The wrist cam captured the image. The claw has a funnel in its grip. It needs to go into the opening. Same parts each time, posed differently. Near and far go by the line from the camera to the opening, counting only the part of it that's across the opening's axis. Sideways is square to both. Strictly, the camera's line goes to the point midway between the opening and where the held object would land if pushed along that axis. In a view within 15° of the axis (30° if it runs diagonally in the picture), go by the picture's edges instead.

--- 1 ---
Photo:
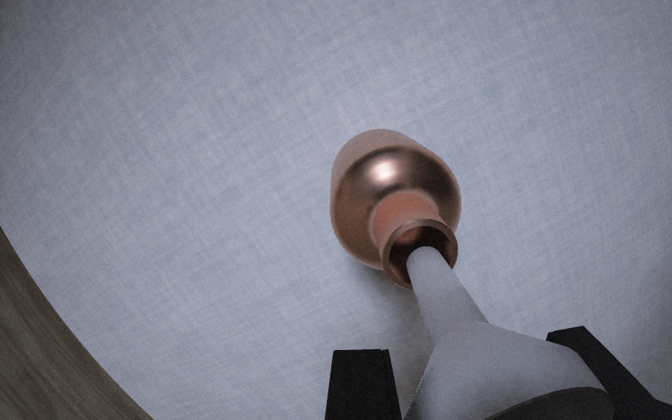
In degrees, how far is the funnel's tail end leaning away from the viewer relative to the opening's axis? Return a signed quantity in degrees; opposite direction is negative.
0
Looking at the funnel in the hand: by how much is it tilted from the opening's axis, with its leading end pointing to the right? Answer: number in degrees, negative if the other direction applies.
0
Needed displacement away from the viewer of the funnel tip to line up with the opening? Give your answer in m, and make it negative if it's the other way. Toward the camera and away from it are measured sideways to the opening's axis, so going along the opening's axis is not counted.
0.000
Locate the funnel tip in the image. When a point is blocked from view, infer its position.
(424, 263)

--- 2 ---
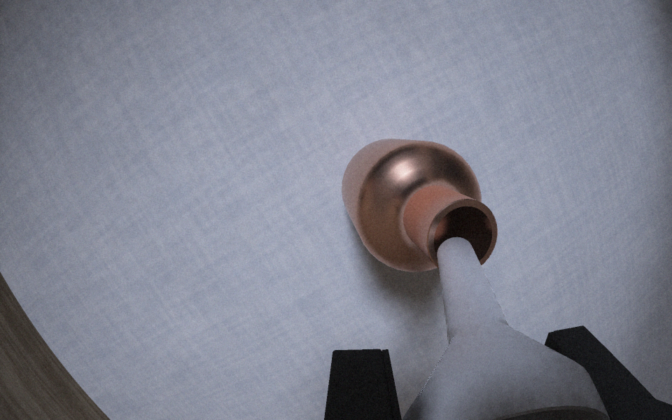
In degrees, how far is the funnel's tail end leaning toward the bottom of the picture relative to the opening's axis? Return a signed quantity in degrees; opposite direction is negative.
11
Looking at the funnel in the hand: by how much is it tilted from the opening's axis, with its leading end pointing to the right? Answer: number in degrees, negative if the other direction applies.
12
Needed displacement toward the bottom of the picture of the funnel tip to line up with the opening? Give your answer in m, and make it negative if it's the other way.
-0.004
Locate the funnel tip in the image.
(455, 253)

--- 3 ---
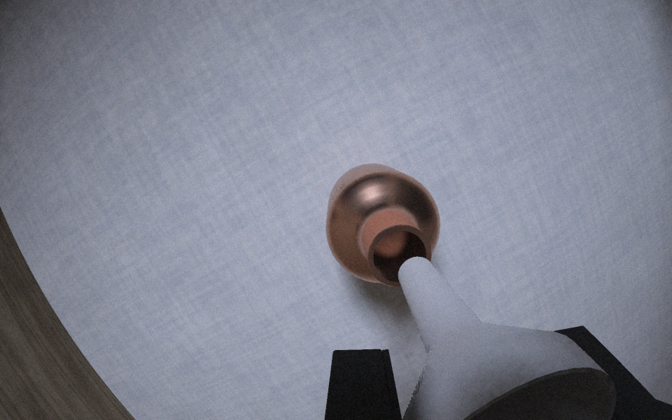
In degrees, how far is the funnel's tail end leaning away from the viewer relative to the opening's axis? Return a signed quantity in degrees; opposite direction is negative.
4
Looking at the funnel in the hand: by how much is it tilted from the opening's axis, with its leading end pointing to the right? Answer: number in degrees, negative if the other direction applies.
0
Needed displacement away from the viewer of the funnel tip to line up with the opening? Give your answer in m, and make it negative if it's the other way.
0.003
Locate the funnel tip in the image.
(415, 273)

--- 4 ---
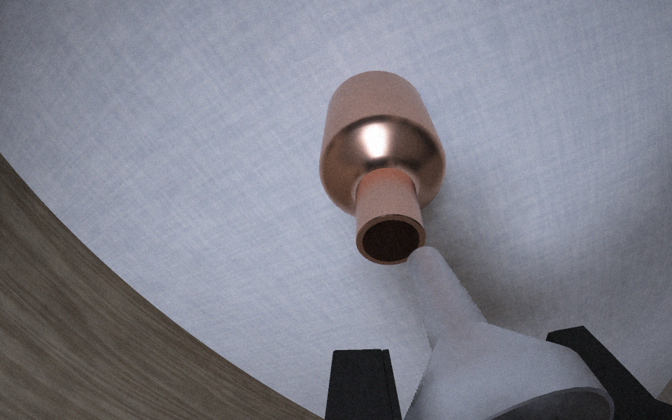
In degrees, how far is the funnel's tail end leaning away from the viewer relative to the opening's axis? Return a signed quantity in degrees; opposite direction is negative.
-20
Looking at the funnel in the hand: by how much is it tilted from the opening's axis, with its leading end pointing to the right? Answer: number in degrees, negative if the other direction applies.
-7
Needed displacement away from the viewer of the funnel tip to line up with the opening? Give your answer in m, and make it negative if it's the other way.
0.007
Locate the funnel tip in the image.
(424, 263)

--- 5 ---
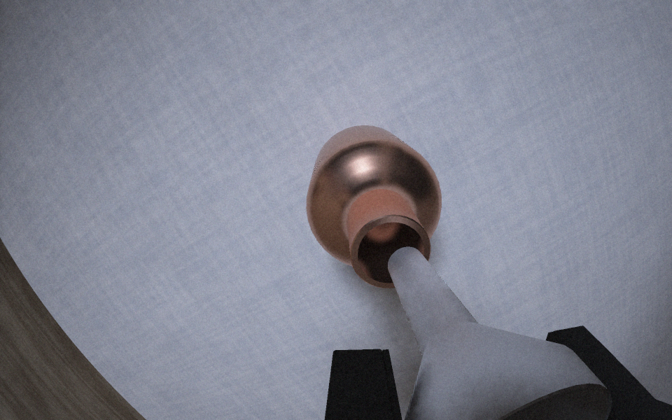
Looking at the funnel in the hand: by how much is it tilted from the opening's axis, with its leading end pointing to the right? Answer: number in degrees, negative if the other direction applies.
-5
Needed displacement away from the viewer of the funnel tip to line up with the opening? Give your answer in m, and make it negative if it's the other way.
-0.003
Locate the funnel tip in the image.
(405, 263)

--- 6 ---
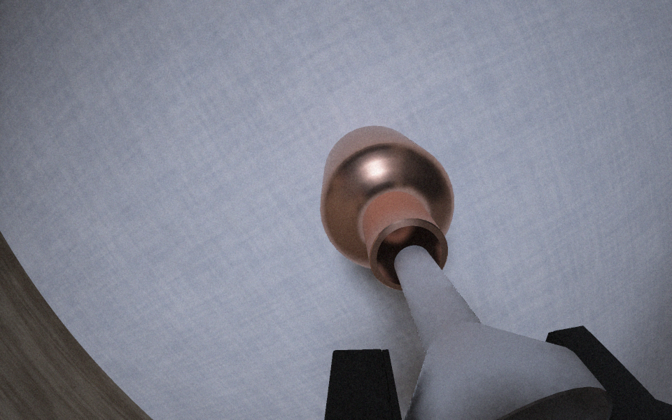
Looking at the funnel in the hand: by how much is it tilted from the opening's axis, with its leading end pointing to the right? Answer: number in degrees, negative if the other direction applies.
-3
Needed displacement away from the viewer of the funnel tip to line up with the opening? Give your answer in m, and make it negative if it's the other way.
0.000
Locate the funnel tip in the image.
(412, 262)

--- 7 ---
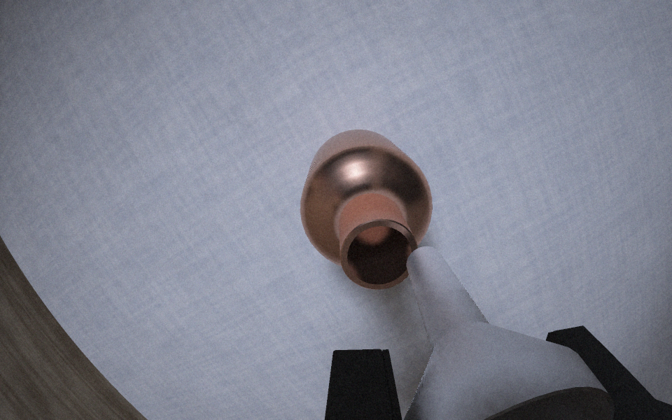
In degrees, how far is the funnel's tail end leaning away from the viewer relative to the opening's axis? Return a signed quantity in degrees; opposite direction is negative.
0
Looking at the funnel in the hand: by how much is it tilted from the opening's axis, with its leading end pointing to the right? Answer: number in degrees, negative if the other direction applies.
0
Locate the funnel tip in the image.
(424, 263)
